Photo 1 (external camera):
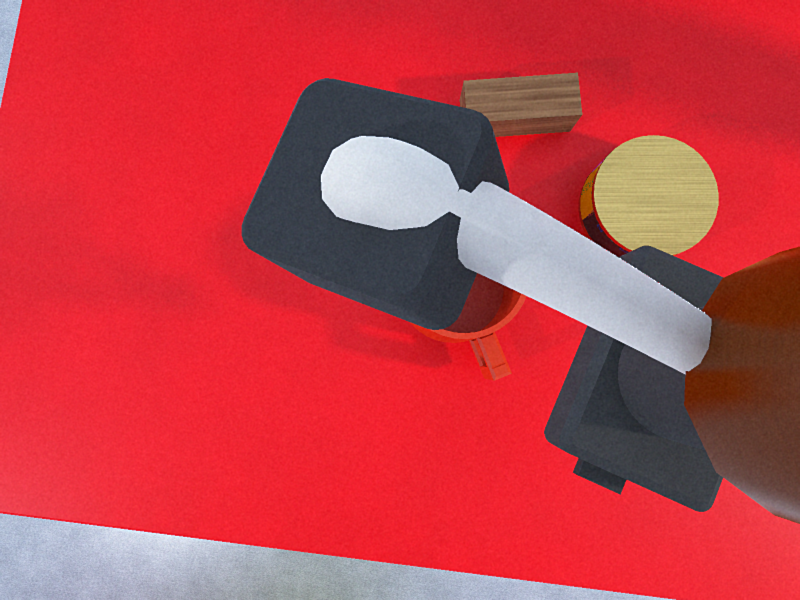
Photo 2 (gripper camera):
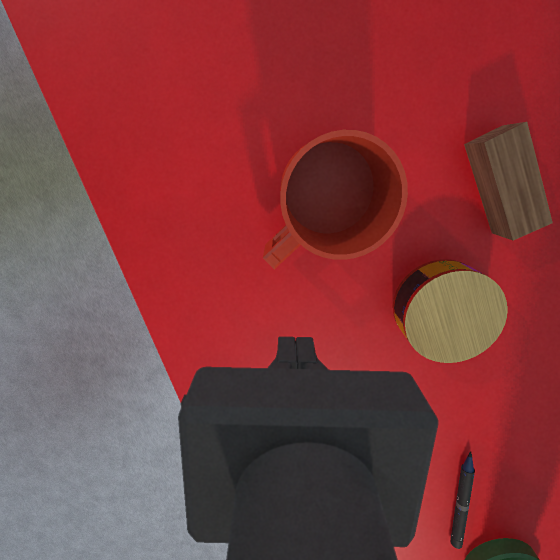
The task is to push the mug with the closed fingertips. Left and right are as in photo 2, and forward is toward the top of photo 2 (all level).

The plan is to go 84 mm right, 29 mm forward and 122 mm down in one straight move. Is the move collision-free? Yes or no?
No
